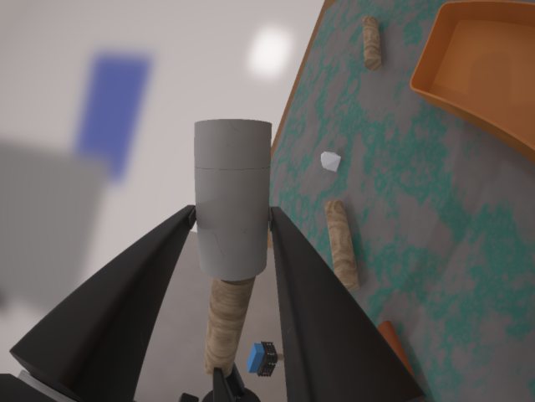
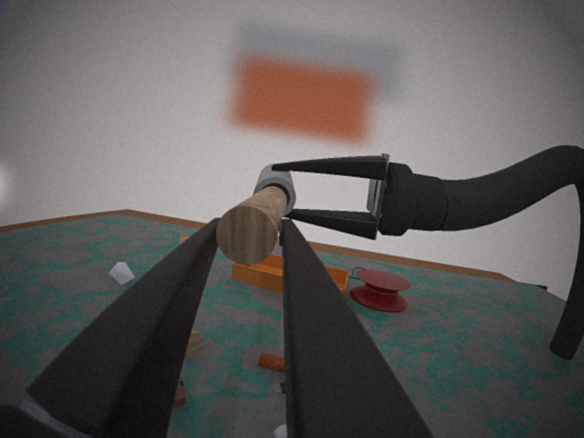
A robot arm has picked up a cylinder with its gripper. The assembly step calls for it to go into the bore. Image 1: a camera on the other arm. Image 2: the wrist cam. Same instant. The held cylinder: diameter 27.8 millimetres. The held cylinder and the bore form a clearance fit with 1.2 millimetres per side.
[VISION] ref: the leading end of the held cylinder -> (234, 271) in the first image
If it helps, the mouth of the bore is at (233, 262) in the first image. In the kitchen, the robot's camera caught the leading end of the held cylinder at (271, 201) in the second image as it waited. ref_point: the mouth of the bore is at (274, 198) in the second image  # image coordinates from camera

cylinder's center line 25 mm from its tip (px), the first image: (229, 299)
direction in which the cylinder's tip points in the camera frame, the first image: [0.21, -0.91, -0.35]
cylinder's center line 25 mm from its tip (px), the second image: (268, 205)
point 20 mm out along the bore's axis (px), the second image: (274, 204)
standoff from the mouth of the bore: 8.3 mm
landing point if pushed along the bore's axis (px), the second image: (272, 198)
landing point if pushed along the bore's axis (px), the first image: (234, 260)

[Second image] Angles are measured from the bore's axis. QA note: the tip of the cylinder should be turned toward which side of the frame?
Left

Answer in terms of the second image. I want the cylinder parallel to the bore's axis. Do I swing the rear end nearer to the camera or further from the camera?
further

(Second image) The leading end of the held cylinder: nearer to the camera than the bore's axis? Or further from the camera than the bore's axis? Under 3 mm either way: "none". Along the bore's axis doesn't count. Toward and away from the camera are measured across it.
none
